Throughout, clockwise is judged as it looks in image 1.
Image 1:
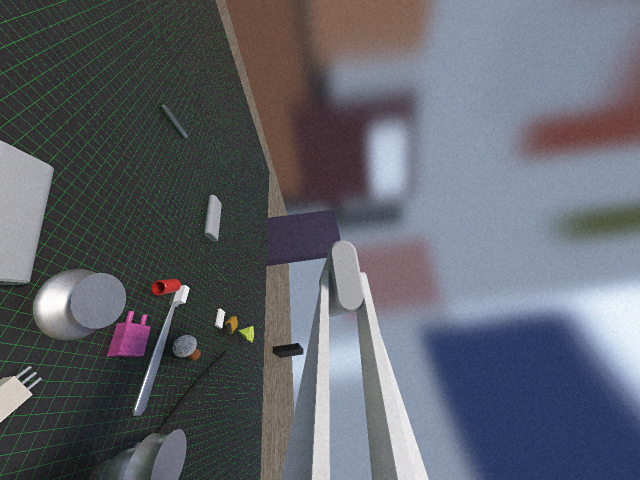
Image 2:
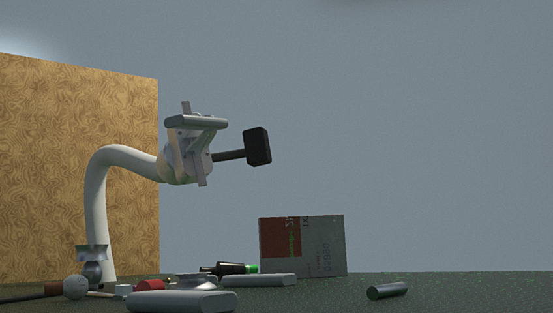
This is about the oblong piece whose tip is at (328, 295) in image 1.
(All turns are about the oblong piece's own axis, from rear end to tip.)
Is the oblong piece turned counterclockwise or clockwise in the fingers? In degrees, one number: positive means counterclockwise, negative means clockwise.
10
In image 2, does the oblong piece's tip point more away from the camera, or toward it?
Toward
